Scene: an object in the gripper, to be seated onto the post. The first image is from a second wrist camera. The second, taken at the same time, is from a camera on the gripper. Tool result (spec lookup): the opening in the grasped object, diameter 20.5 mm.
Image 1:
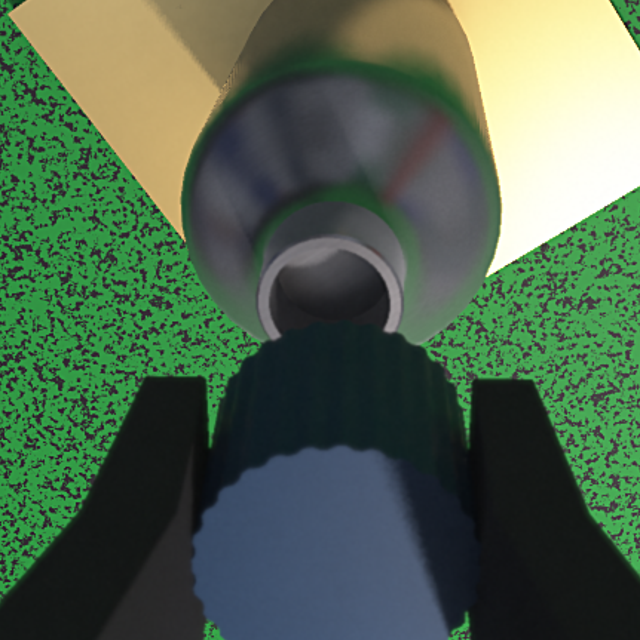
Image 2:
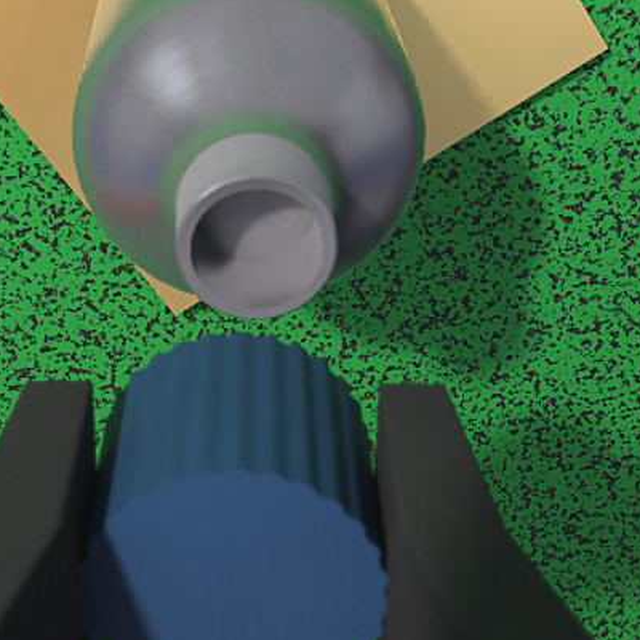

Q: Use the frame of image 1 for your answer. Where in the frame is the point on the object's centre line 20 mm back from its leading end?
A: (337, 547)
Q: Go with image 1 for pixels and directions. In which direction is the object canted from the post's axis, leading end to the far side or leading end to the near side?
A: Near side
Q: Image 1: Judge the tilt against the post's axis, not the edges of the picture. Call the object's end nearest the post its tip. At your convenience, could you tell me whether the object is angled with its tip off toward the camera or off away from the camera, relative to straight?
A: Toward
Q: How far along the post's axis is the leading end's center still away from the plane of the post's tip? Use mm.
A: 37.9 mm
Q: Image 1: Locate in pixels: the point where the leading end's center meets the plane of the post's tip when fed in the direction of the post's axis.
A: (353, 286)
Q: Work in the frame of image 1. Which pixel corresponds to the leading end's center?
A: (340, 430)
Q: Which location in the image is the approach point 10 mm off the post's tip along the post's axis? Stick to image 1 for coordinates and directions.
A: (325, 336)
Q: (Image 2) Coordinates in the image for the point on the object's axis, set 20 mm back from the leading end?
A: (233, 577)
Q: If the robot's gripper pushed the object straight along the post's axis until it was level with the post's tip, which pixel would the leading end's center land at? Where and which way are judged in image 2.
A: (230, 269)
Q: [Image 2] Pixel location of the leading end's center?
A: (236, 449)
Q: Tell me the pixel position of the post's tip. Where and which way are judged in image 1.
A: (329, 304)
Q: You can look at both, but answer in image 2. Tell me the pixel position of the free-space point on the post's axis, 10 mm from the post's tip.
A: (259, 289)
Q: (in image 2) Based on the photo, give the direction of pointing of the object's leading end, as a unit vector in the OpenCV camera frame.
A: [-0.01, -0.43, 0.90]
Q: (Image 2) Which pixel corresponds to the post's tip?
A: (257, 250)
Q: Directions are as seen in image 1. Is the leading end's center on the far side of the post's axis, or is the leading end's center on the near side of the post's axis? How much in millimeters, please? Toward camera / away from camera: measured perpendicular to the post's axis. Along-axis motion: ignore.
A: Near side, 2.9 mm
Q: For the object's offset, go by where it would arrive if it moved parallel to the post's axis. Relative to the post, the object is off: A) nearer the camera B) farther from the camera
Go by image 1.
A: A
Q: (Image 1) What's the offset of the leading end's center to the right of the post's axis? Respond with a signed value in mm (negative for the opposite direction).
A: 2.9
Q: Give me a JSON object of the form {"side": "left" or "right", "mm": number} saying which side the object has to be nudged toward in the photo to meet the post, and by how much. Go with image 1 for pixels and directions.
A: {"side": "left", "mm": 2.9}
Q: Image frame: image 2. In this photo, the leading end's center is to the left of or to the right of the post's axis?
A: Left
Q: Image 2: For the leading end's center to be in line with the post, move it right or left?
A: Right
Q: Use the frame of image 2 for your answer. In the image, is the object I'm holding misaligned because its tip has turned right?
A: Yes
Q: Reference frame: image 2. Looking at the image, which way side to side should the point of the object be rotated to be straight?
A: Left
